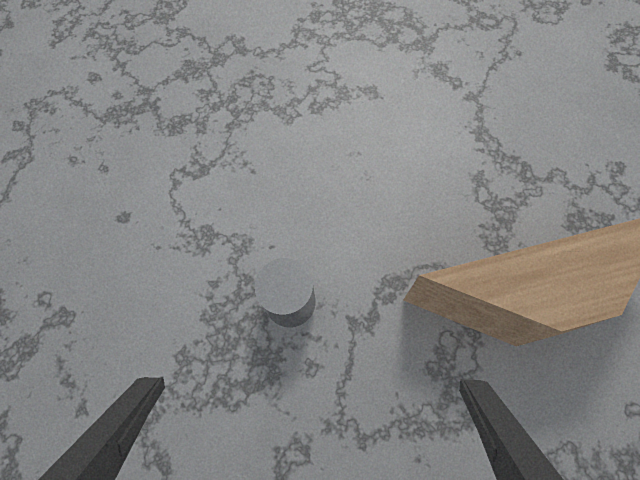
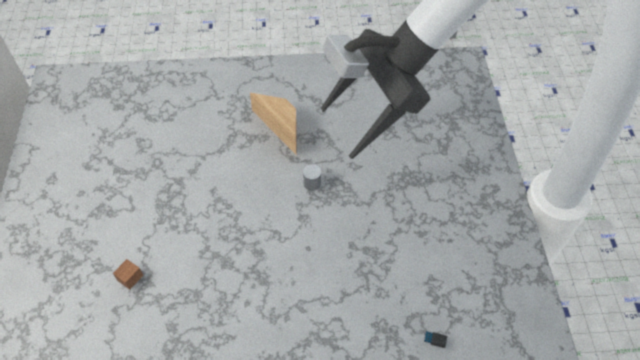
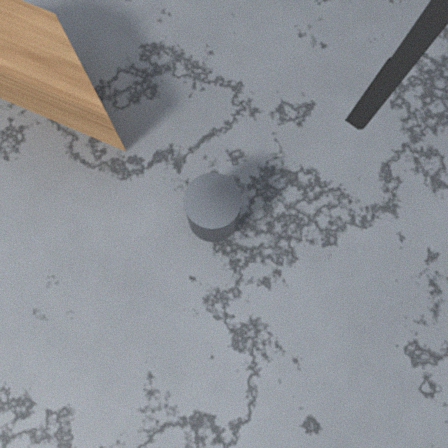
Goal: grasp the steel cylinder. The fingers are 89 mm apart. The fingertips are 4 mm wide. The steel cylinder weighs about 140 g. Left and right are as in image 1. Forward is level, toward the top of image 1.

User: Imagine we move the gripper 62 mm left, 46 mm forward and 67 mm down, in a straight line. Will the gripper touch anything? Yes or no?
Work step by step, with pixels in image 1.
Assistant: Path of the gripper's tip: (310, 383) to (195, 293)
Height above the table: 82 mm to 15 mm
After 81 mm, a finger hits the steel cylinder at (307, 302).
Answer: Yes
